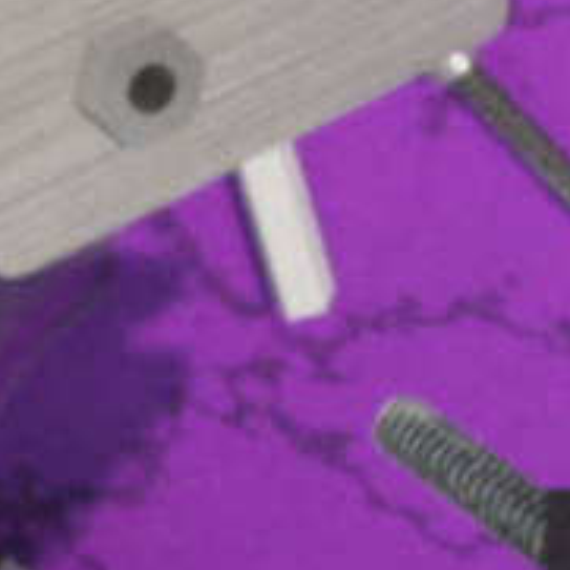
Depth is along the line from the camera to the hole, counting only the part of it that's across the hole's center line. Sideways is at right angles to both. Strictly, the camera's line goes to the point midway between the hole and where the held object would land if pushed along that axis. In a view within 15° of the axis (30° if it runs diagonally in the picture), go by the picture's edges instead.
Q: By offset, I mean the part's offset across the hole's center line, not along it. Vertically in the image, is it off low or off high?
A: Low
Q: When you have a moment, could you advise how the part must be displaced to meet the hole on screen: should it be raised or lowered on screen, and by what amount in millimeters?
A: Raised, 10.3 mm
